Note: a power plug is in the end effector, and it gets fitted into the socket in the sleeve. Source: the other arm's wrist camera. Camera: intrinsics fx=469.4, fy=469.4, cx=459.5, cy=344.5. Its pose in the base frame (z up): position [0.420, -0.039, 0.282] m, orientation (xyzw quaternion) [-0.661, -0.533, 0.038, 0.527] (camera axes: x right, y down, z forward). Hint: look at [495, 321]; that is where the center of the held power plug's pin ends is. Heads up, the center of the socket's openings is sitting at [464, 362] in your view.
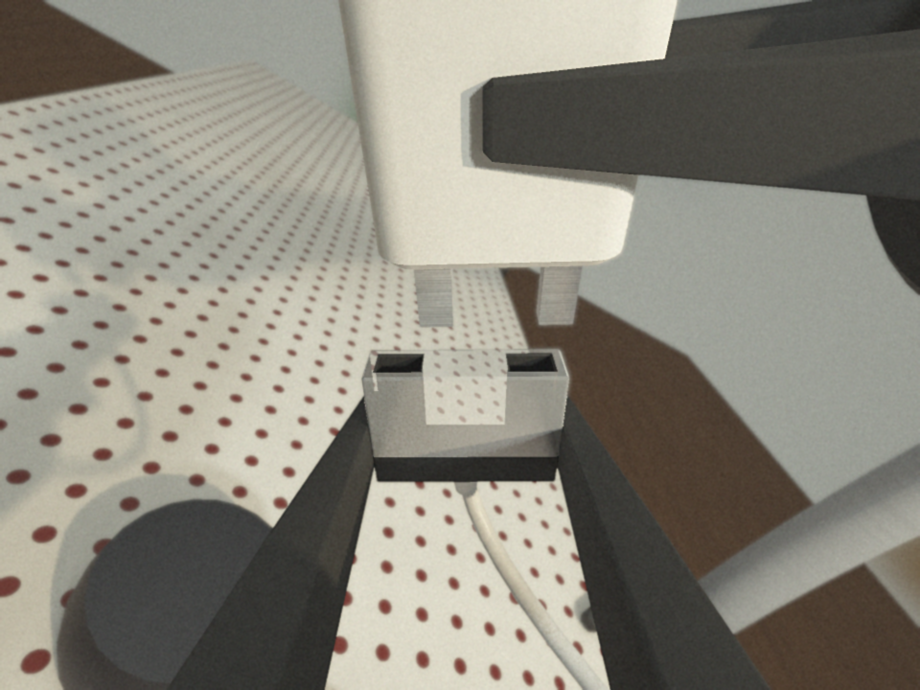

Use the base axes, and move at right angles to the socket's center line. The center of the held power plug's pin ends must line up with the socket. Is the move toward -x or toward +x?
+x
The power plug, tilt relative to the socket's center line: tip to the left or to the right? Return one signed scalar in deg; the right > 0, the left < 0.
1
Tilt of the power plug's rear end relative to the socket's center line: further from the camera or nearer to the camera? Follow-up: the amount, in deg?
nearer, 9 deg
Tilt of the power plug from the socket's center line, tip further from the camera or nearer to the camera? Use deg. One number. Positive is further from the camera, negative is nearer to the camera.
9
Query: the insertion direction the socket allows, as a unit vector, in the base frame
[0.25, 0.46, -0.85]
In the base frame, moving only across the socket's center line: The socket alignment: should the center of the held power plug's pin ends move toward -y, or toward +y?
-y
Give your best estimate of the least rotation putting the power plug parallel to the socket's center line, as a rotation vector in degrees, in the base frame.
[-5, -6, -5]
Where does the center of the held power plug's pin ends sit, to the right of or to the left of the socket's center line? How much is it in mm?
right, 5 mm
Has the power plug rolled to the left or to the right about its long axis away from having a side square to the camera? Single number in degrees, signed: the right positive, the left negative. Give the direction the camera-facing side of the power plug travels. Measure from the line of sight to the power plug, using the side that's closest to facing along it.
4
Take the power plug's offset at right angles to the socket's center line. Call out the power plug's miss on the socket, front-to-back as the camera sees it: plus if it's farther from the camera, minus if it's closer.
+13 mm
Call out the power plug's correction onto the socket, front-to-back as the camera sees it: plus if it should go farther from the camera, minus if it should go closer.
-13 mm
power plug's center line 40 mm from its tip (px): [501, 82]
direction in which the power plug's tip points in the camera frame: [0.03, 0.76, 0.65]
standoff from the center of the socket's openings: 1 mm
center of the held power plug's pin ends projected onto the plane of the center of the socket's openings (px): [495, 326]
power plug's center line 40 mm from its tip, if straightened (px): [503, 76]
